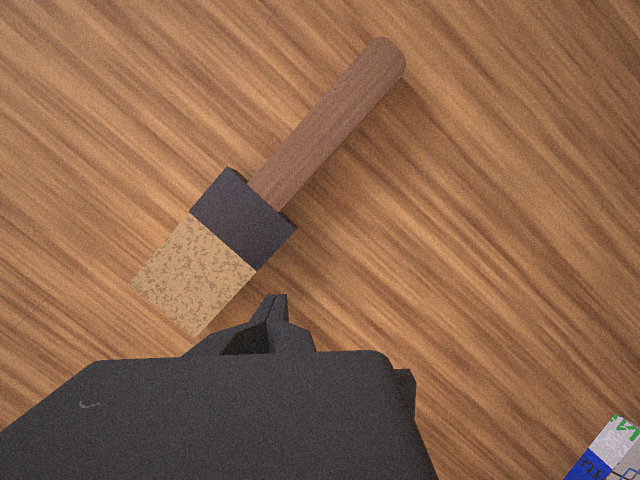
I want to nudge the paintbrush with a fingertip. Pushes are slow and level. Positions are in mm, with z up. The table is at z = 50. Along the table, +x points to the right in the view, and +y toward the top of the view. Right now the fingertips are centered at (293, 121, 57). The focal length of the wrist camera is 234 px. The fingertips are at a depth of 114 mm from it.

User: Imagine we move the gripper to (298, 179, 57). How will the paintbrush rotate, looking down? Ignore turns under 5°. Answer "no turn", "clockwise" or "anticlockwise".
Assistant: anticlockwise

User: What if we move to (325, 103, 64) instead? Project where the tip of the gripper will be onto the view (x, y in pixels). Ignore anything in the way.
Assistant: (345, 354)

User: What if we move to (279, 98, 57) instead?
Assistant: (251, 354)
